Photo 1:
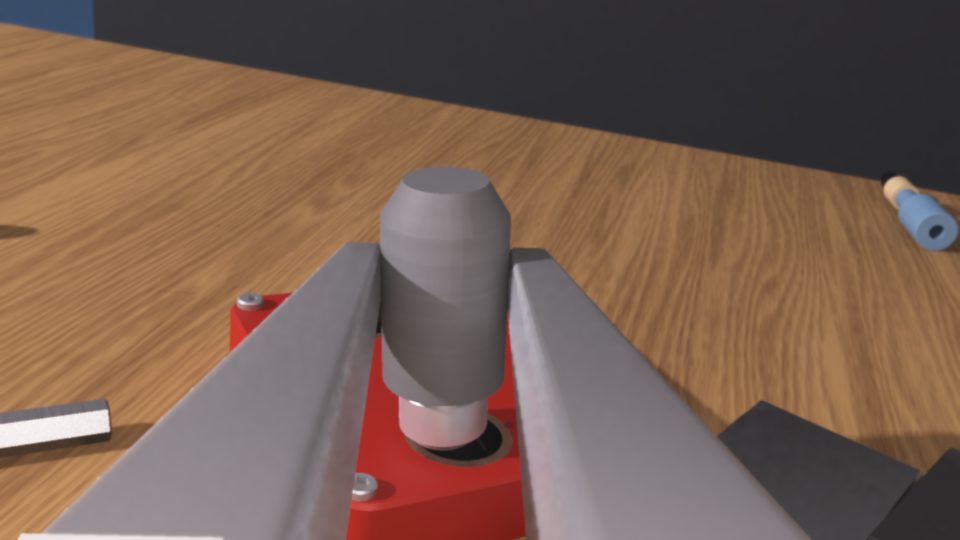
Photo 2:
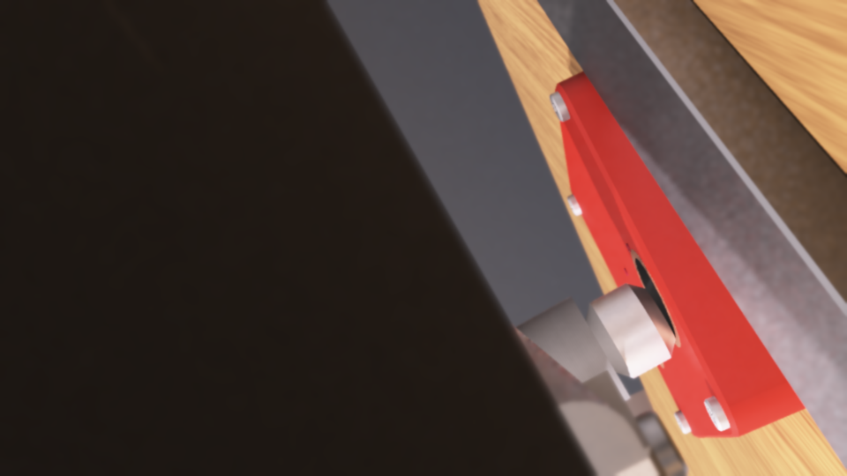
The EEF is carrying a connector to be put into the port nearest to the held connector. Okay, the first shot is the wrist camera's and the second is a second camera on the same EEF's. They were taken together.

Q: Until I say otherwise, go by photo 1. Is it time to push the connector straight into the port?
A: Not yet. Swing the connector's tail end 5° right, pivoting on its tip. Shift the connector 3.2 mm right and 1.0 mm to the far side. Then push it straight in.
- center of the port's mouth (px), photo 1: [458, 434]
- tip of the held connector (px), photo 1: [443, 433]
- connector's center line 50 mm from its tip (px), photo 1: [445, 204]
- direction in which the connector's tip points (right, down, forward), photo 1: [-0.03, 0.92, 0.40]
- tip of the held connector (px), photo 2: [659, 313]
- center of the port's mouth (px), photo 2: [655, 297]
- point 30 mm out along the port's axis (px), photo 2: [524, 356]
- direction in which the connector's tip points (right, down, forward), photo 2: [0.86, -0.50, -0.11]
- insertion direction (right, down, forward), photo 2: [0.90, -0.42, -0.10]
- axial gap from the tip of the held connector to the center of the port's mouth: 0.7 mm
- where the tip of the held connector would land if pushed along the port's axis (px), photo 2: [662, 312]
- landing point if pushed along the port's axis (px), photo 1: [442, 435]
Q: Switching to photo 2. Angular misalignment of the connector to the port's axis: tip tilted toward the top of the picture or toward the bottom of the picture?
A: up
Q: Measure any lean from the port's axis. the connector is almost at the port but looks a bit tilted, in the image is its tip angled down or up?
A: its tip is angled up.
